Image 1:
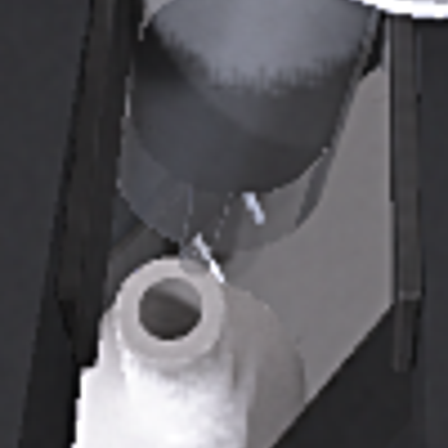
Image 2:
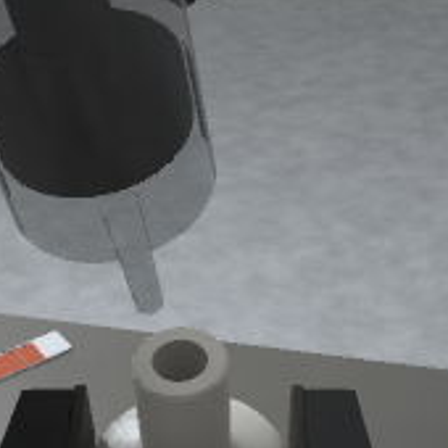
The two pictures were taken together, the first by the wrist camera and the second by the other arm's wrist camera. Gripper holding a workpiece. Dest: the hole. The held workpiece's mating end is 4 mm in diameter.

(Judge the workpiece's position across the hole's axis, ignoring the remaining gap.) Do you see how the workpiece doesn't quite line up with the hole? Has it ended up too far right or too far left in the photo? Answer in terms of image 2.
It's ended up too far left.
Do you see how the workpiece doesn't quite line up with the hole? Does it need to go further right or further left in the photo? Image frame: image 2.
It needs to go further right.
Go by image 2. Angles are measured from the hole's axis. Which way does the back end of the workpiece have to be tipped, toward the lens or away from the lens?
Away from the lens
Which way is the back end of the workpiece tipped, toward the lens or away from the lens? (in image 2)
Toward the lens
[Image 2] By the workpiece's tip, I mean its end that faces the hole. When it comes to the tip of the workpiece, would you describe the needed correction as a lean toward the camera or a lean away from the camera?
Toward
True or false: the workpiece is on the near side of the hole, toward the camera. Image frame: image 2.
True
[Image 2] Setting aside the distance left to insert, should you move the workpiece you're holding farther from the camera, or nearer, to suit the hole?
Farther
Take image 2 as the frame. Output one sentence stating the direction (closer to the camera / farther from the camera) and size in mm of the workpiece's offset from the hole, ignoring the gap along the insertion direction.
The workpiece is 1 mm closer to the camera.
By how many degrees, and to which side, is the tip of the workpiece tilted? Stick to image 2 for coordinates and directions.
7° to the right
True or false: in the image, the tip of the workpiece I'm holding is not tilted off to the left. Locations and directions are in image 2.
True
